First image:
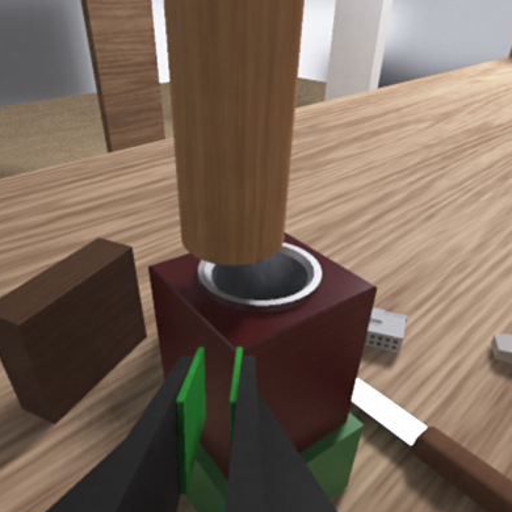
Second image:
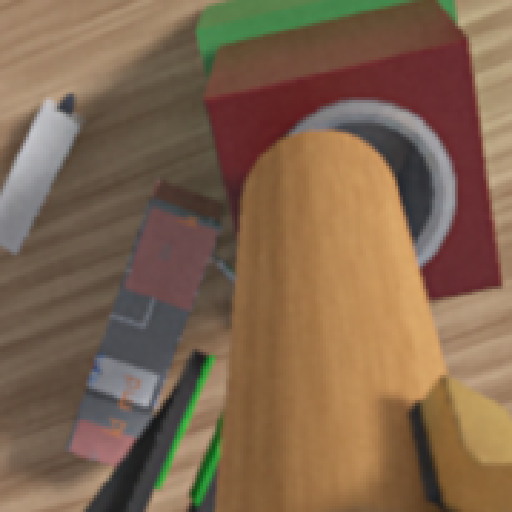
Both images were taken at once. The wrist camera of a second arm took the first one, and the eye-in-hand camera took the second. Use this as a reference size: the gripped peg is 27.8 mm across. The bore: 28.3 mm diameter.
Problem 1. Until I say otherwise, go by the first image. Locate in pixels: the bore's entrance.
[259, 268]
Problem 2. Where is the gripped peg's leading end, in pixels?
[232, 241]
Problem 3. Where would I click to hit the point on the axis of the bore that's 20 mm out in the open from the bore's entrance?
[261, 203]
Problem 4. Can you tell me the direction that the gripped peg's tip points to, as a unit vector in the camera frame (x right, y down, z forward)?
[-0.03, 0.78, 0.63]
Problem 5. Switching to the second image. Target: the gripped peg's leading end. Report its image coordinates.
[319, 205]
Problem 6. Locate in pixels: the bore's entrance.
[359, 200]
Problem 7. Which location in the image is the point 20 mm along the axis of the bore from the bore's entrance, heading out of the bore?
[365, 232]
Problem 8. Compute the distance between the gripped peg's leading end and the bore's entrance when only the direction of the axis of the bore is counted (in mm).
9.6 mm
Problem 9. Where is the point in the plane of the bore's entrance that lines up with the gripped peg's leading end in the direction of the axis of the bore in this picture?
[318, 191]
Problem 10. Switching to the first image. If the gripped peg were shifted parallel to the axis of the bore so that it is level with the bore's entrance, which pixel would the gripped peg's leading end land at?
[233, 271]
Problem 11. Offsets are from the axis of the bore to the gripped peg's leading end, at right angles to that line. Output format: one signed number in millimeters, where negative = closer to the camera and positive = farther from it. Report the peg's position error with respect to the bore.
-1.5
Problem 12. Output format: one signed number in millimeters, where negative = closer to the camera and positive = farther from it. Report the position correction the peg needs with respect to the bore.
1.5
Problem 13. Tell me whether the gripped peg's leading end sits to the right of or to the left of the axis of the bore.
Left
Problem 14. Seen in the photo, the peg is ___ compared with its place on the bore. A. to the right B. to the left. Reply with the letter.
B
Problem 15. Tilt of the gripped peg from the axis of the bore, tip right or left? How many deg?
Left, 1°
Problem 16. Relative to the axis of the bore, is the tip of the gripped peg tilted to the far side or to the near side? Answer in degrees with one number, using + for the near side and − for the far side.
-1
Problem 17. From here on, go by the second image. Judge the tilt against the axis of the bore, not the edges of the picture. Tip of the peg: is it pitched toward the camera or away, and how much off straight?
Toward, 2°
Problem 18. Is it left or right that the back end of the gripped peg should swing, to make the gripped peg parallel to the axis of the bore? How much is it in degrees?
0°
